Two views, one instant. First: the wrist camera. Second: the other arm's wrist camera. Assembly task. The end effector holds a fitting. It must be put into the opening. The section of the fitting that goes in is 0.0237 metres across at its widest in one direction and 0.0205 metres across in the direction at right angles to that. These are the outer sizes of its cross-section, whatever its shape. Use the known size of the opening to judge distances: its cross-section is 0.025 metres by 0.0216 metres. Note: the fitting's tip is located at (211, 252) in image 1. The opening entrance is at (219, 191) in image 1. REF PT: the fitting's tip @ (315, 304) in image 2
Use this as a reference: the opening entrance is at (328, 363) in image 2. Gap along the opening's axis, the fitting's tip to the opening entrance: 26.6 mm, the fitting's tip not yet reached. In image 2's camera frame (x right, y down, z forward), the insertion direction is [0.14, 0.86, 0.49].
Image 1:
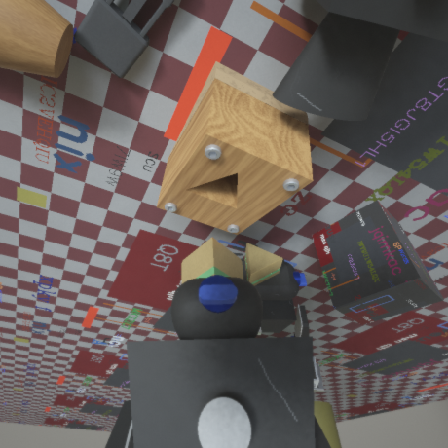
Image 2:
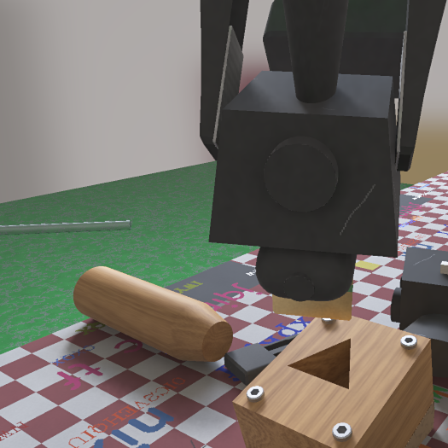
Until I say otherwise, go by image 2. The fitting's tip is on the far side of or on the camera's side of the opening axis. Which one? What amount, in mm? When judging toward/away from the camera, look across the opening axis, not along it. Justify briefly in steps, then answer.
Image 2: tip at (315, 304), opening at (328, 363)
Image 1: tip at (211, 252), opening at (219, 191)
Let g be the gap along the axis, d the offset away from image 2's camera, and s the offset to the right in image 2
s ≈ -1.0 mm
In image 2 it looks 18.4 mm out along the axis: 0.75 g + 0.67 d = 18.4
In image 1 it looks 23.0 mm out along the axis: 0.81 g - 0.56 d - 0.16 s = 23.0
Solving: g = 26.6 mm, d = -2.3 mm
Answer: 2.3 mm to the camera's side

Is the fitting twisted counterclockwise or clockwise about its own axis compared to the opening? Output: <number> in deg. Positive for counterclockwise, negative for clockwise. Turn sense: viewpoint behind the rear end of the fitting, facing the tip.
26

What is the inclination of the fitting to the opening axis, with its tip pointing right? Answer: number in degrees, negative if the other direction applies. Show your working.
Tip at (315, 304)
50 mm back along its center line: (316, 151)
If it were straight, that would be at (288, 152)
The difference has a component of 27.2 px right
At about 3.79 px/mm, that's 27.2 / 3.79 = 7.2 mm
Its rear end leans asin(7.2 / 50) = 8° that way, so its tip points left
Answer: -8

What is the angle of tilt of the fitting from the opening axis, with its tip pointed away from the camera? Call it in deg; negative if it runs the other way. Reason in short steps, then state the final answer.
Tip at (315, 304)
50 mm back along its center line: (316, 151)
If it were straight, that would be at (288, 152)
The difference has a component of 2.0 px towards the camera
At about 1.29 px/mm, that's 2.0 / 1.29 = 1.6 mm
Its rear end leans asin(1.6 / 50) = 2° that way, so its tip points away from the camera
Answer: 2

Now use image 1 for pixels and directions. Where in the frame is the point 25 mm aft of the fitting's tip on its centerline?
(215, 322)

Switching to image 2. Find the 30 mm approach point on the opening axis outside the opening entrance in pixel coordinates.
(316, 290)

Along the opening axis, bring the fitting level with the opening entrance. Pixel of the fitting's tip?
(326, 368)

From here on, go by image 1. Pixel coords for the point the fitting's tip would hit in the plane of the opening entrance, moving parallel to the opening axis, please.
(218, 194)
